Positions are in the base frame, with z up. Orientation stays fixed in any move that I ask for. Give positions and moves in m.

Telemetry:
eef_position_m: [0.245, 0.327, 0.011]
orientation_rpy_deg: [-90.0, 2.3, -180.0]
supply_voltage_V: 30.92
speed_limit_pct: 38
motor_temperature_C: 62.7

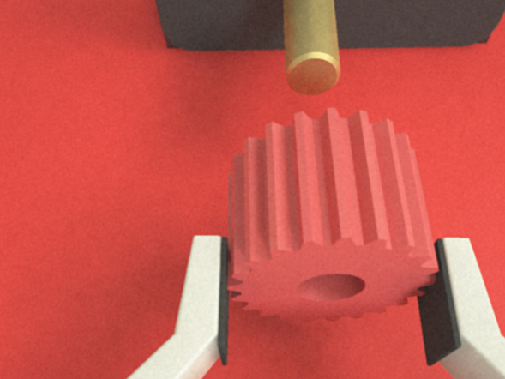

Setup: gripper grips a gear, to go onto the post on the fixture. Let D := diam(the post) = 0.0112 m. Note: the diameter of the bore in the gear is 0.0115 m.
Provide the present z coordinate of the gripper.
0.011 m
